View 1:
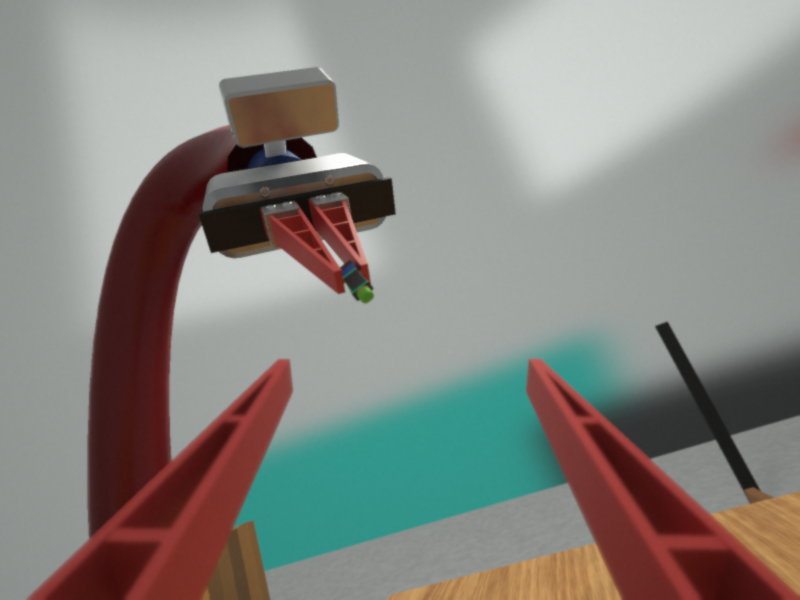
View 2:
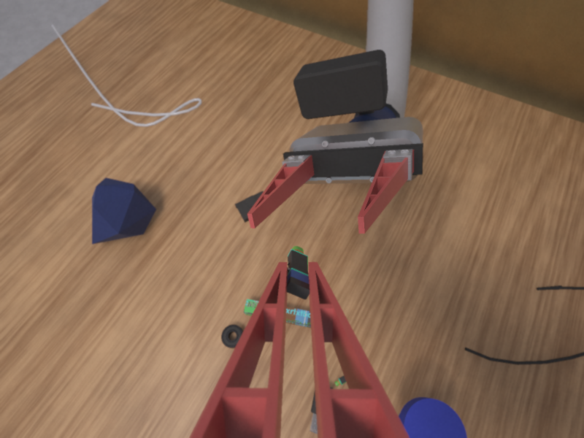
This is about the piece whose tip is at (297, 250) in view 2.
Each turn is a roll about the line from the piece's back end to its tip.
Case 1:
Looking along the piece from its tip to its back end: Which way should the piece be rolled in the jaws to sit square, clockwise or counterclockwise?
clockwise
